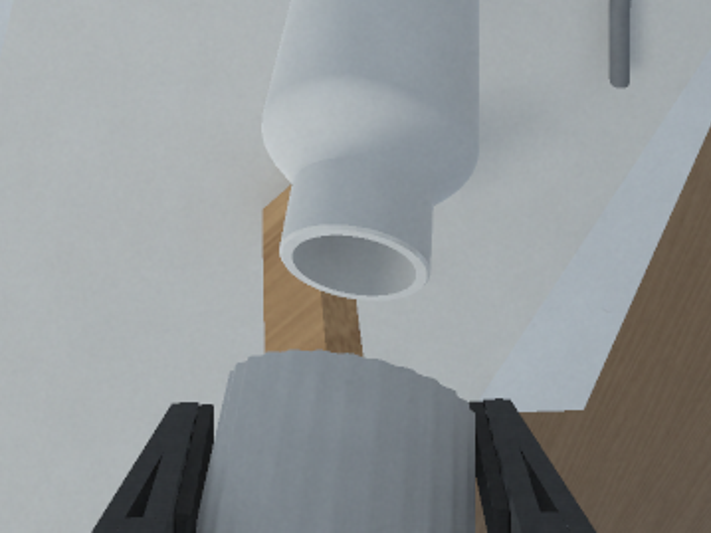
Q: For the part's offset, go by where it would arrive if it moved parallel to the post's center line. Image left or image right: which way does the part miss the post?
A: Image right
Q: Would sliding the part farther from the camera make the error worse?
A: No
